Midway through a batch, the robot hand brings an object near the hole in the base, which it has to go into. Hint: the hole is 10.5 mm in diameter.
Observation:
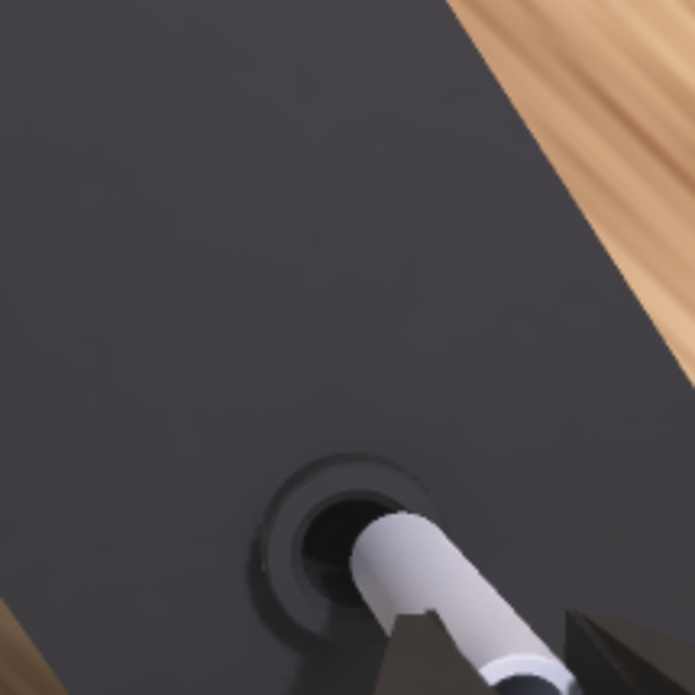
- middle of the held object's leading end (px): (401, 562)
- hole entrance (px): (357, 555)
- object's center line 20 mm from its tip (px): (441, 615)
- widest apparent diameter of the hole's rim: 112 px
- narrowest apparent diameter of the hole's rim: 108 px
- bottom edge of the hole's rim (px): (356, 609)
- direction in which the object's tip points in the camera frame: [-0.04, -0.15, 0.99]
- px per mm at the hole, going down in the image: 10.4
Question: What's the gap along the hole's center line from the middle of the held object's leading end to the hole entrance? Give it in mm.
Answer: Unclear when looking along the axis: roughly 0 to 16 mm. A side view would settle it.
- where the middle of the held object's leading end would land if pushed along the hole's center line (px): (400, 561)
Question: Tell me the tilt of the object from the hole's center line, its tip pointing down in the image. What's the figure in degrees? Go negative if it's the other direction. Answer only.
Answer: 0
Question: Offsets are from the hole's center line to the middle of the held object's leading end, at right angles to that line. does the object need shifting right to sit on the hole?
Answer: no
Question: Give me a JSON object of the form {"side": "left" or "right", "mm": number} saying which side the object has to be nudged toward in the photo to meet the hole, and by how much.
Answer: {"side": "left", "mm": 4}
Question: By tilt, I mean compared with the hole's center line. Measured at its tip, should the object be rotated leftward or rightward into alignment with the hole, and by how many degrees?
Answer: Rightward, 3°
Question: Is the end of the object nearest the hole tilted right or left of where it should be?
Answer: left
